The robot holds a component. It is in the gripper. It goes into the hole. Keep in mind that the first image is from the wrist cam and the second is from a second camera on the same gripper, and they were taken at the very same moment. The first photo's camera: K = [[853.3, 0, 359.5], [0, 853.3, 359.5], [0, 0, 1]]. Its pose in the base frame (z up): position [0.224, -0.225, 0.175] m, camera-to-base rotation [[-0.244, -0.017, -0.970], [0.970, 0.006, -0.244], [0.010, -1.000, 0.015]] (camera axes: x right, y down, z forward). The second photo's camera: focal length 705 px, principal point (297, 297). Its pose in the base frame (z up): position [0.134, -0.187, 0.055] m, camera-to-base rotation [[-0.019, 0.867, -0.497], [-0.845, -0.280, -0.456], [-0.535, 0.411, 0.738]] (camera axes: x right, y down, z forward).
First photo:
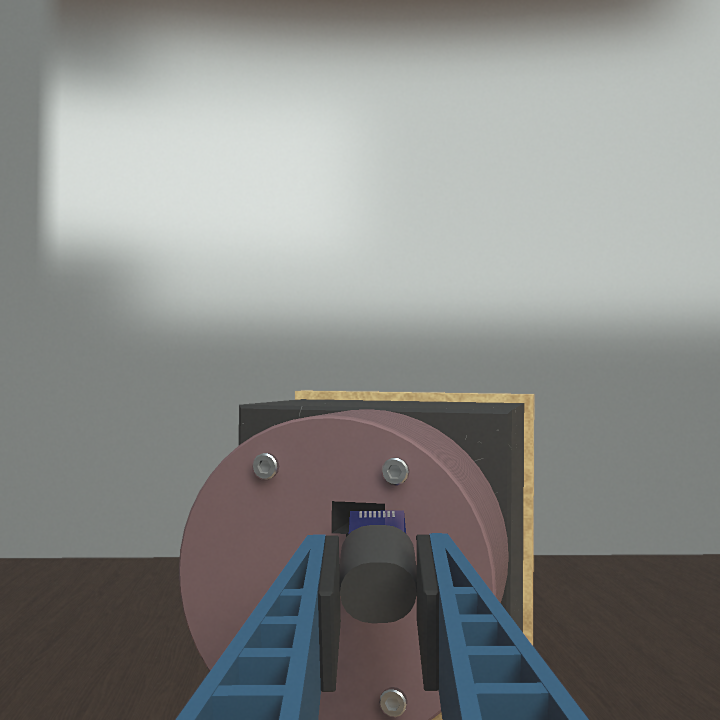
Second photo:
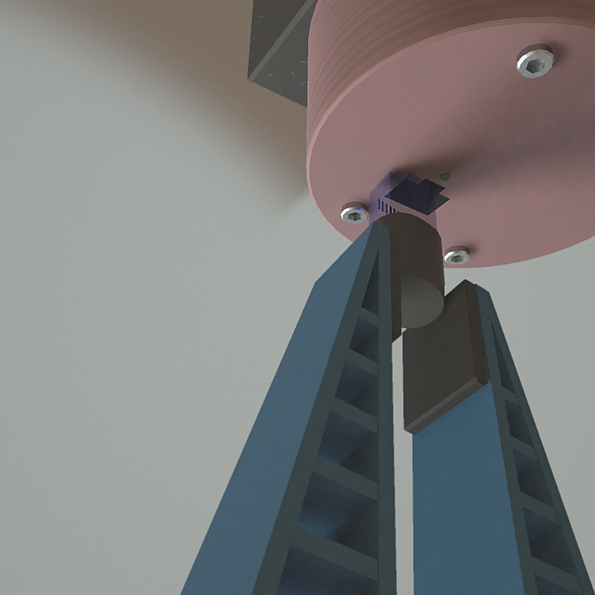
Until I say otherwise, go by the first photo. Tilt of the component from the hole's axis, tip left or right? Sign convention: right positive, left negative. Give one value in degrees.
-13

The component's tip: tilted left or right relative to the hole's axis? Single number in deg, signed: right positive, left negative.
-13

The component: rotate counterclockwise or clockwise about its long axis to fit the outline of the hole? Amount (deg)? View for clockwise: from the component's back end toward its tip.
0 degrees

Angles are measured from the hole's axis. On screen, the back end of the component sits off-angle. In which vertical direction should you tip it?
Up

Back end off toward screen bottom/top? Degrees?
Toward screen bottom, 12°

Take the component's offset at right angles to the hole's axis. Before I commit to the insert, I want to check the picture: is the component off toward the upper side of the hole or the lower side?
It's off toward the lower side in the picture.

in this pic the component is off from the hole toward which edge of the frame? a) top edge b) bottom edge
b

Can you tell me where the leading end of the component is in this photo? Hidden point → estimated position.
(377, 524)

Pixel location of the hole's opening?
(358, 518)

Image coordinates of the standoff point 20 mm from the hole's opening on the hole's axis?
(333, 535)

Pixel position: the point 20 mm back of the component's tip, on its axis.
(377, 564)

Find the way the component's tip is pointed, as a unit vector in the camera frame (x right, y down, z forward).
[0.01, -0.19, 0.98]

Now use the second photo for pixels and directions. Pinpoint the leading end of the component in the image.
(402, 195)

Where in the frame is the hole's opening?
(417, 197)

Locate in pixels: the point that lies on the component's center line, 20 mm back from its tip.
(403, 257)

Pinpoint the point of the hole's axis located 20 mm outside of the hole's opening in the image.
(423, 278)

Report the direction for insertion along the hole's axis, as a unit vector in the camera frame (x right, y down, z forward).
[0.02, -0.87, 0.50]

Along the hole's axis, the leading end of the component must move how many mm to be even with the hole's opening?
2 mm

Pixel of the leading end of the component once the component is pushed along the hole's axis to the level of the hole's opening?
(401, 187)

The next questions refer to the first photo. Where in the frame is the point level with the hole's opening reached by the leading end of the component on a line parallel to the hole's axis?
(379, 523)

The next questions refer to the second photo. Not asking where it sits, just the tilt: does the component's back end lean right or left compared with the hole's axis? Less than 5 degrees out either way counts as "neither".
neither

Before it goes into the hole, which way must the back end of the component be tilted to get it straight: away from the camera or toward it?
The back end must be tilted 18° away from the camera.

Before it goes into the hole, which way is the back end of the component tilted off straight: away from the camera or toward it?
The back end is tilted 18° toward the camera.
